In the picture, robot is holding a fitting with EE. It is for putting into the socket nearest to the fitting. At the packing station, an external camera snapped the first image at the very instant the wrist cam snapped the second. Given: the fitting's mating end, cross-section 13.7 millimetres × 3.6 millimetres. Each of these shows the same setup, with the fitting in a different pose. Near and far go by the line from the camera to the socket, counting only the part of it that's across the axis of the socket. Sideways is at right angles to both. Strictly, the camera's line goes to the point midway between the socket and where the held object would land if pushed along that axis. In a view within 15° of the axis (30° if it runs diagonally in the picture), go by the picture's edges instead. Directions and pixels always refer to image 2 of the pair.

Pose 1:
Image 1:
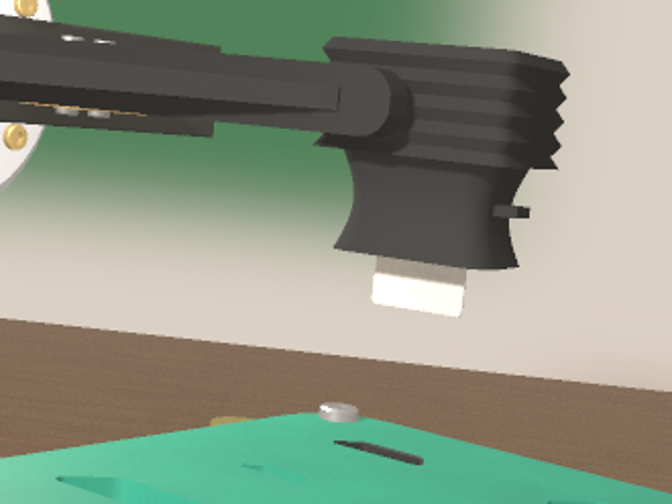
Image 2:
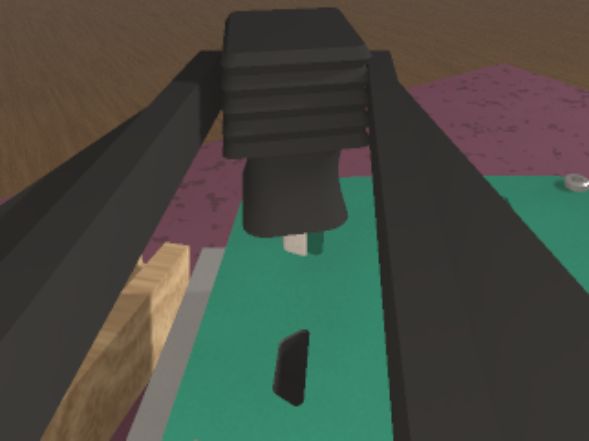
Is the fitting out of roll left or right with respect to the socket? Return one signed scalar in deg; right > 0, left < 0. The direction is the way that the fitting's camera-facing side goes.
11

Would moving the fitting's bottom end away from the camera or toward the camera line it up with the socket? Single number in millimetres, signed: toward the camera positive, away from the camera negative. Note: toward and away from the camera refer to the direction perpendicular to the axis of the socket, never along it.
3.5

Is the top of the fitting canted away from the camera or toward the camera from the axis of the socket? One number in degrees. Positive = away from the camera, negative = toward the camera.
0
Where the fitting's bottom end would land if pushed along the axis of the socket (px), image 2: (292, 347)

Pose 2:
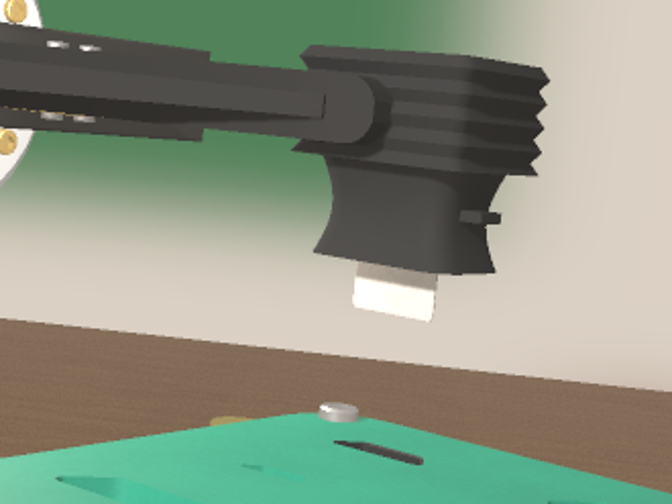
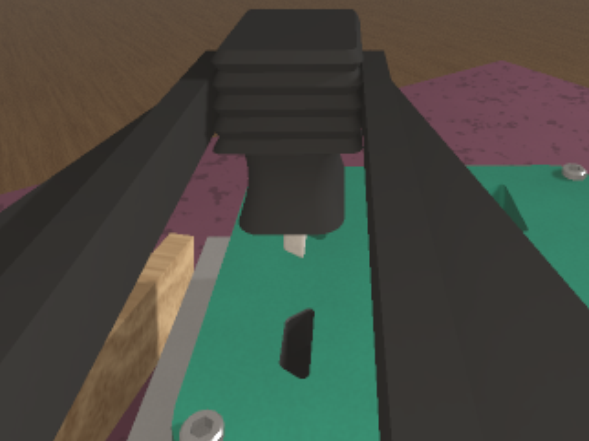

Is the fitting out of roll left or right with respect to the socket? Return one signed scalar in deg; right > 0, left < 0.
0

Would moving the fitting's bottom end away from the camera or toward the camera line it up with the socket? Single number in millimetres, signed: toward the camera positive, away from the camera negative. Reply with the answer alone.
0.0

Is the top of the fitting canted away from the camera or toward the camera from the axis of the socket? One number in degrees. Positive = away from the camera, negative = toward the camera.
0
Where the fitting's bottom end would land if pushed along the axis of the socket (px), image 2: (297, 341)

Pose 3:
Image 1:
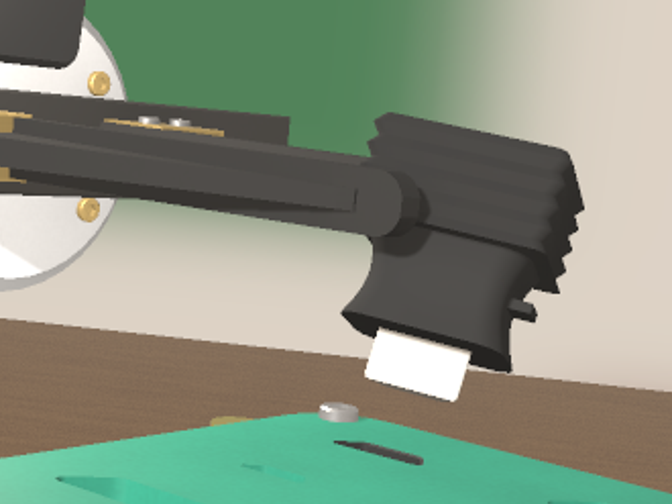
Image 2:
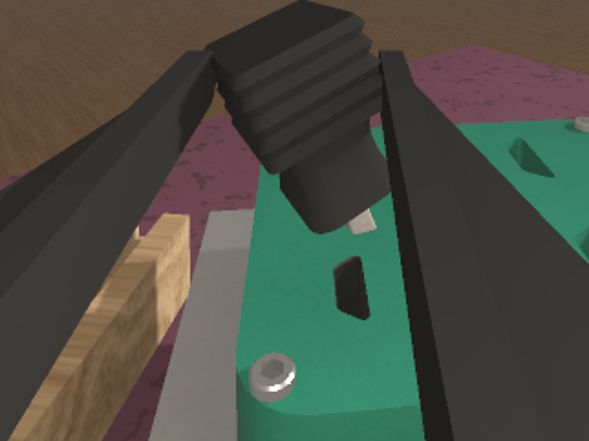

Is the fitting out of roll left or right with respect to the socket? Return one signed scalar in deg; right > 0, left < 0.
19

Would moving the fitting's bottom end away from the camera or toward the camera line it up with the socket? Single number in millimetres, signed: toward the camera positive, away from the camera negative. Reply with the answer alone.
4.2

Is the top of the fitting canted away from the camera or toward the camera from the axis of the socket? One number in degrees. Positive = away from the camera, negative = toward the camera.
-3
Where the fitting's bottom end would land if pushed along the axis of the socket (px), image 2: (351, 269)

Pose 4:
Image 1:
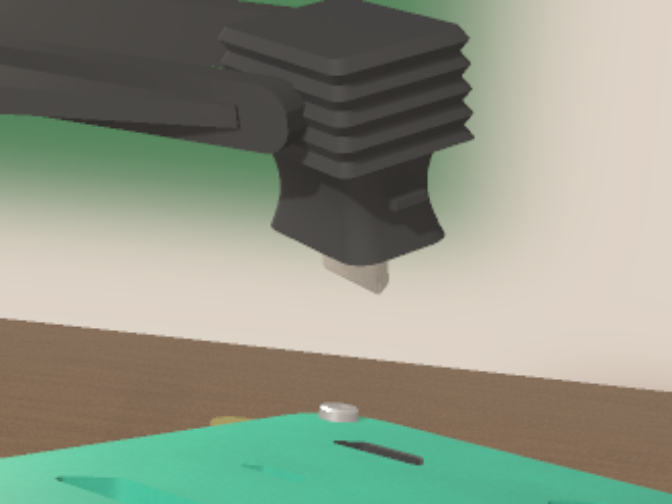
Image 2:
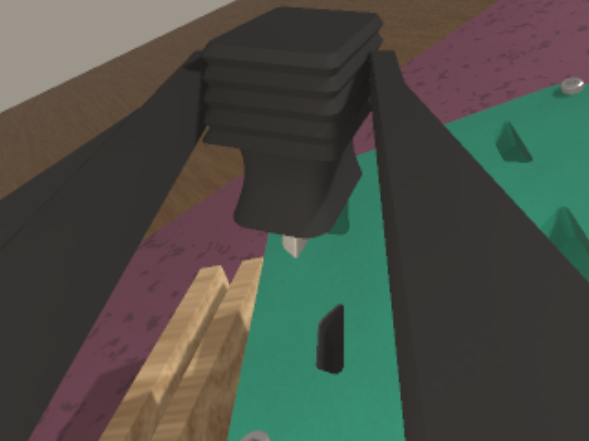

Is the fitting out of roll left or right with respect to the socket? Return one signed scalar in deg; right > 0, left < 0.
-17

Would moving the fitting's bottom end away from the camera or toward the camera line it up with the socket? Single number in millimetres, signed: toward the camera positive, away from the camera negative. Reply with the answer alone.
-5.3
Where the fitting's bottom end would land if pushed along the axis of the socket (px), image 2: (351, 351)

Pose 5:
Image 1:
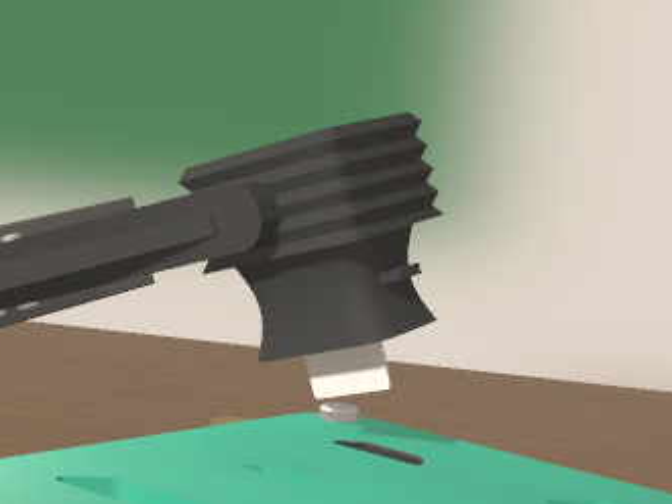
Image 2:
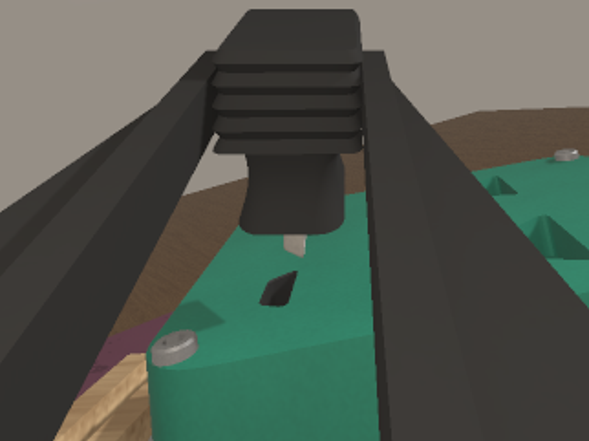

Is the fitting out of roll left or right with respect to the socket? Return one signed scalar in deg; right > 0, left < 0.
0

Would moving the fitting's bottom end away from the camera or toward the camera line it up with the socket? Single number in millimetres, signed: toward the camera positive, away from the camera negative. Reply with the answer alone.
-2.7

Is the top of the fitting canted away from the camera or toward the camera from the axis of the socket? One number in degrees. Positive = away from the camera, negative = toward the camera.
-19
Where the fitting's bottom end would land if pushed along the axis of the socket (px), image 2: (304, 288)
